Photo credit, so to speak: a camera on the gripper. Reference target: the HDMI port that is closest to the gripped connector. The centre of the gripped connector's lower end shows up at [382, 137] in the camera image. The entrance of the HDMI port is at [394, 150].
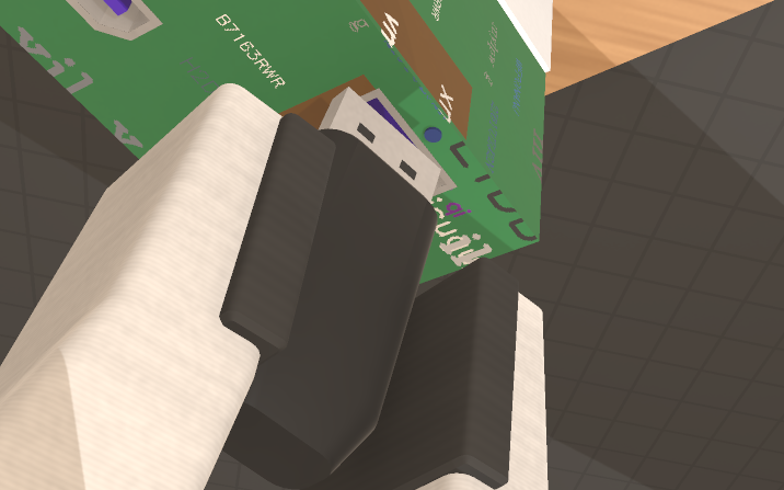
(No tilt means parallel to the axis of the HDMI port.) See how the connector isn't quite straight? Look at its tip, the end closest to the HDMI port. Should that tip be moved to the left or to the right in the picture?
Left
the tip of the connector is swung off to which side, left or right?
right
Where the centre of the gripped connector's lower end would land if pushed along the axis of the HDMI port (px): [387, 113]
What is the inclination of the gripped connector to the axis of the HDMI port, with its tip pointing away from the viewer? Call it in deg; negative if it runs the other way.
+1
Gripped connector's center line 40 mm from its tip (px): [269, 429]
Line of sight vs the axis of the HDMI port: 42 deg
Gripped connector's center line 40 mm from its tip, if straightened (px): [320, 446]
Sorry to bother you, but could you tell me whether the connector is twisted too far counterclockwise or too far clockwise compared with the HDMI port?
Counterclockwise
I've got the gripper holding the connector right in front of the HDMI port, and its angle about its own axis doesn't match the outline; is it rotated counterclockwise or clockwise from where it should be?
It's rotated 14° counterclockwise from where it should be.
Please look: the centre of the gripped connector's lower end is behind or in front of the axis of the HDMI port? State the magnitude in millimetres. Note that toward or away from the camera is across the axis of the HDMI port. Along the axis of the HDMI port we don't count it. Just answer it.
In front, 5.2 mm
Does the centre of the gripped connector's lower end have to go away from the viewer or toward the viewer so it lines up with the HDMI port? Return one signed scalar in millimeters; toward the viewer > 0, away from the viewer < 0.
-5.2
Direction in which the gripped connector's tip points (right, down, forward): [0.16, -0.66, 0.73]
